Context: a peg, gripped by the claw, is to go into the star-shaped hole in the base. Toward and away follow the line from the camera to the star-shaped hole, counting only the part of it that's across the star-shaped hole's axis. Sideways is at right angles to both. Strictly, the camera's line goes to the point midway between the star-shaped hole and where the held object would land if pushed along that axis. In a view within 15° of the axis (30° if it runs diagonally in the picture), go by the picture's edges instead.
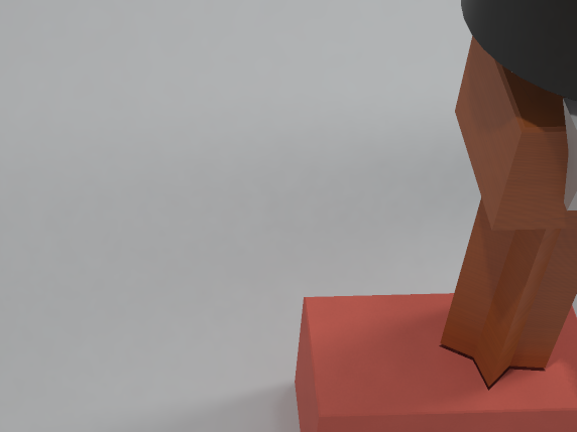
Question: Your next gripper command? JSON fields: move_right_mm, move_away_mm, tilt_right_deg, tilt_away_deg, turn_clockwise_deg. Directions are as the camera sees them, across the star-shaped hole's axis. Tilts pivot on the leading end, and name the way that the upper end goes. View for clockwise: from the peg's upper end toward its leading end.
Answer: {"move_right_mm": 0.2, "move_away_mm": 0.0, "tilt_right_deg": 0, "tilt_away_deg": 0, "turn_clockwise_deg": 0}
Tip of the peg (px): (493, 341)
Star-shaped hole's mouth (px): (493, 344)
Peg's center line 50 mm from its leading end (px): (521, 262)
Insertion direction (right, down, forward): [0.02, 0.72, 0.70]
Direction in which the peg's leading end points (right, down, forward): [0.02, 0.72, 0.70]
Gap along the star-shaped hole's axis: 2 mm
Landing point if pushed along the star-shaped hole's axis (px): (492, 344)
